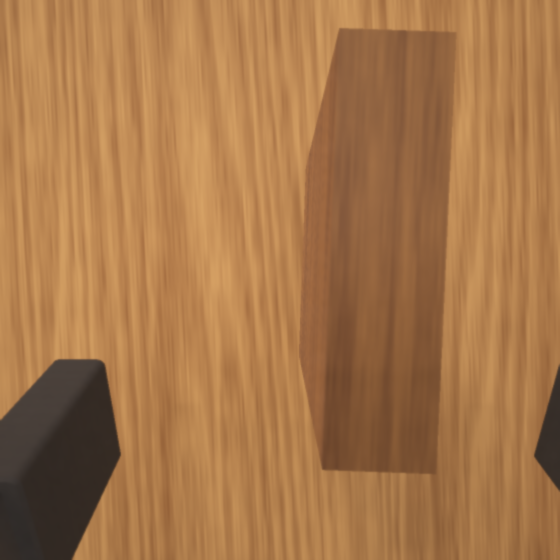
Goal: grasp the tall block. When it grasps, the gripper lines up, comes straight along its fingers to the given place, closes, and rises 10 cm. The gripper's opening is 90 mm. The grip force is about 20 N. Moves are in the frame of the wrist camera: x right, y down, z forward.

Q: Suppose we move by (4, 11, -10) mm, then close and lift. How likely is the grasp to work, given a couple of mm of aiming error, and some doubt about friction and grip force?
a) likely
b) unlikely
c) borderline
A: a

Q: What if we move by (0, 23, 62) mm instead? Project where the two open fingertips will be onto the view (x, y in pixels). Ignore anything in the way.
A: (182, 420) and (436, 421)
